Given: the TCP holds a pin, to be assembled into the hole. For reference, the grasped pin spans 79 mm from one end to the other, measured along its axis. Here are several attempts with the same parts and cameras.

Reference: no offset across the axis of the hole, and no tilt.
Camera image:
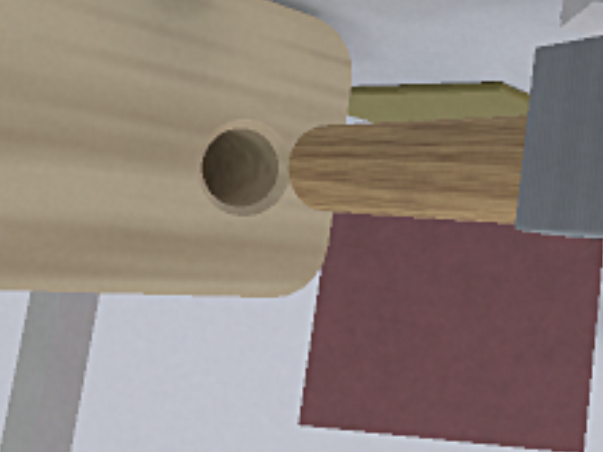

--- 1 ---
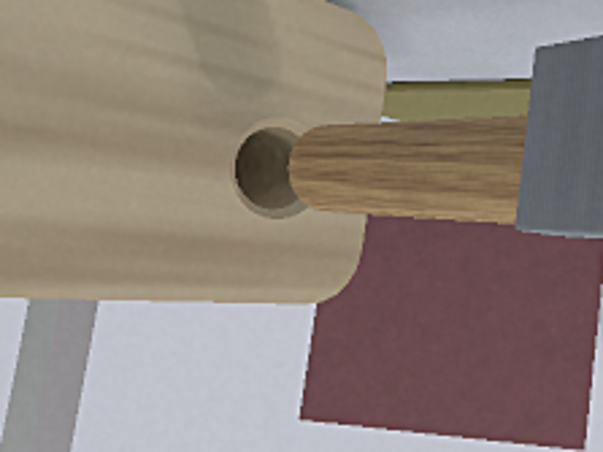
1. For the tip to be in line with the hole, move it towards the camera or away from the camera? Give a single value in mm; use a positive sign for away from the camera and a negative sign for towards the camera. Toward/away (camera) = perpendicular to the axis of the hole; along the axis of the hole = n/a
0.1

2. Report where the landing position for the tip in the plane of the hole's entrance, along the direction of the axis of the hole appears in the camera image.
[279, 167]

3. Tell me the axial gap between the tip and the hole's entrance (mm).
11.8
